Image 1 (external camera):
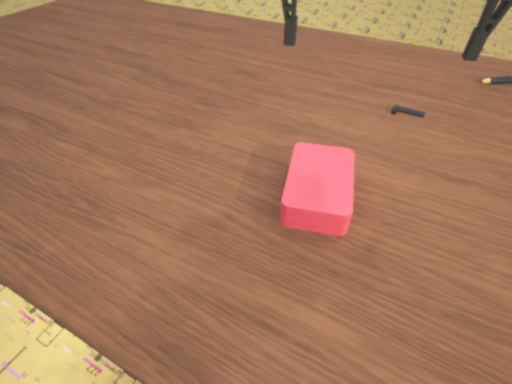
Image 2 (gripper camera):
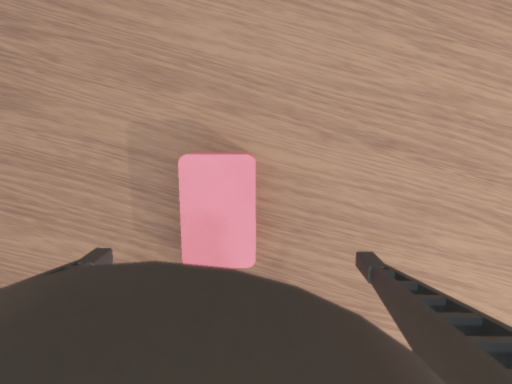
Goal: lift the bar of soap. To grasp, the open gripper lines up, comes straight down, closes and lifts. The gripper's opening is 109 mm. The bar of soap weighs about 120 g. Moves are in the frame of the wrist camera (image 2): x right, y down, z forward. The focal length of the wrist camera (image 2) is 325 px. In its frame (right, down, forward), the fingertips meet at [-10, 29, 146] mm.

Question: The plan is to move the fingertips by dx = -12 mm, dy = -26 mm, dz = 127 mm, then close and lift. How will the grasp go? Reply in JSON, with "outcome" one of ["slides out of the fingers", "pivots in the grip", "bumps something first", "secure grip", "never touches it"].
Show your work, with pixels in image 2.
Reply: Open fingertips: [165, 194] and [295, 196]
Their height above the table: 10 mm
Way in: clear.
The fingers overlap it by 17 mm from their tips.
Width at the pads: 59 mm
Once gripped, the pads press on it head-on.
Weight: about 120 g
Center of mass: [219, 209], 11 mm horizontally from the middle of where it's gripped
The pads can hold that.
Answer: {"outcome": "secure grip"}

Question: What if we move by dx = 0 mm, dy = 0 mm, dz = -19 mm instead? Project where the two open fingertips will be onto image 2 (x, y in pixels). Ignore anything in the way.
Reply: [92, 264] and [369, 268]

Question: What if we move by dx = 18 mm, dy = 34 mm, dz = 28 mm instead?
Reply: [169, 309] and [372, 312]

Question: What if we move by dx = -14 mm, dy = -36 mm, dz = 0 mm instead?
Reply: [81, 175] and [323, 178]

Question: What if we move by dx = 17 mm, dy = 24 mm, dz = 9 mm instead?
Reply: [157, 301] and [385, 305]

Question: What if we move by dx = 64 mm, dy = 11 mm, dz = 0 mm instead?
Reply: [255, 279] and [498, 282]

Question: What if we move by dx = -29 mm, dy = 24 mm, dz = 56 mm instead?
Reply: [106, 275] and [281, 278]

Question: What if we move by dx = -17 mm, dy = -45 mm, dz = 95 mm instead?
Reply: [146, 170] and [293, 172]

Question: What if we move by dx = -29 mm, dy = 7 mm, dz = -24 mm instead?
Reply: [9, 286] and [298, 290]
